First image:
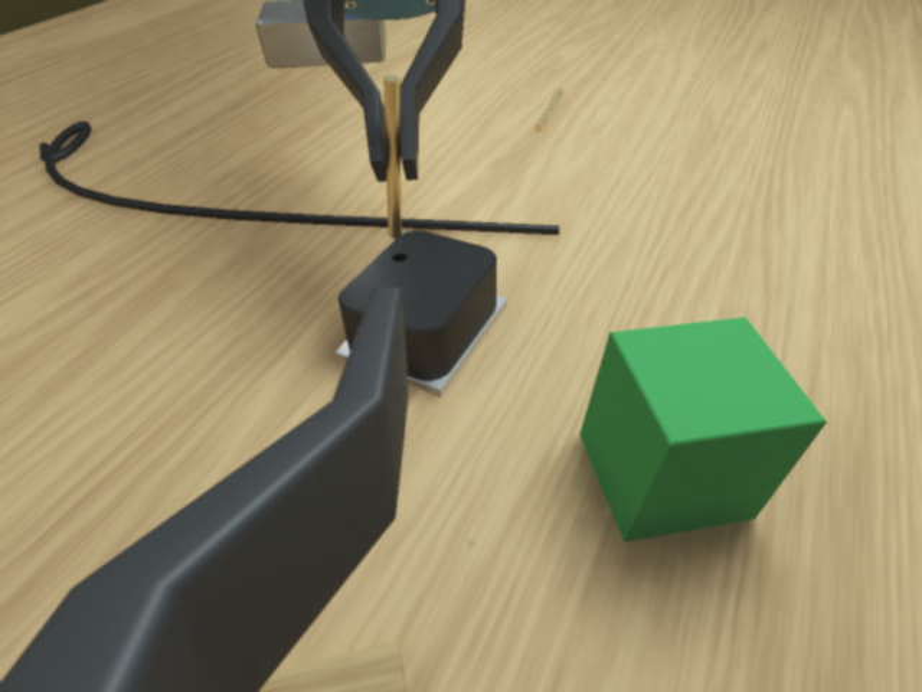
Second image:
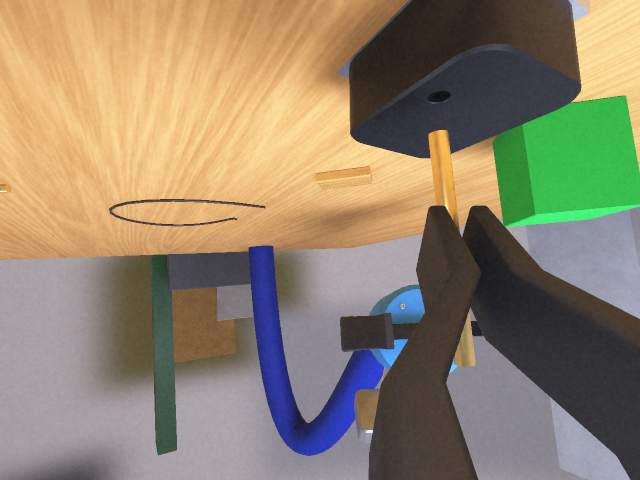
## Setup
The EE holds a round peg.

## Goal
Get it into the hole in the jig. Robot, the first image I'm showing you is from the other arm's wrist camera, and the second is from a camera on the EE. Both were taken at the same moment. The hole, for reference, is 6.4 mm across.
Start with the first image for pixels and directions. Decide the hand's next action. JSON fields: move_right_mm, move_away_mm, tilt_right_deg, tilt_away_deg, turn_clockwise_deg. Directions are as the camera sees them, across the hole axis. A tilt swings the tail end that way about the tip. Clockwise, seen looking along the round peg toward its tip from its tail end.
{"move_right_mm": 0.8, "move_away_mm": 0.0, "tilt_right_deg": -5, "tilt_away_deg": 5, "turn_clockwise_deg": 0}

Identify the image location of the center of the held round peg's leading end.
[395, 235]

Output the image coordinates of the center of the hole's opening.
[399, 257]

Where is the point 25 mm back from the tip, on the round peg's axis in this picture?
[393, 182]

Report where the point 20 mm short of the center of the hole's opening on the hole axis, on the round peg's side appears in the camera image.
[394, 216]

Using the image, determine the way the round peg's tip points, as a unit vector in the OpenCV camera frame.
[-0.06, 0.69, 0.73]

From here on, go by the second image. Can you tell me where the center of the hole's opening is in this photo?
[438, 97]

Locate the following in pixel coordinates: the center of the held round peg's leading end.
[438, 133]

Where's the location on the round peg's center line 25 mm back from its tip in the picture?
[447, 218]

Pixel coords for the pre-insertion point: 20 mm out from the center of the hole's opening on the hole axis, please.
[442, 162]

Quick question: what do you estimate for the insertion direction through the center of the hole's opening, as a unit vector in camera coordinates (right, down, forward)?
[0.00, -0.99, 0.15]

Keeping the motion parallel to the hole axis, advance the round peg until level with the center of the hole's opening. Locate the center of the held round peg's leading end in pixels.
[436, 97]

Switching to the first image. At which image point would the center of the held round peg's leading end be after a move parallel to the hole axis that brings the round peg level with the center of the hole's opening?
[397, 257]
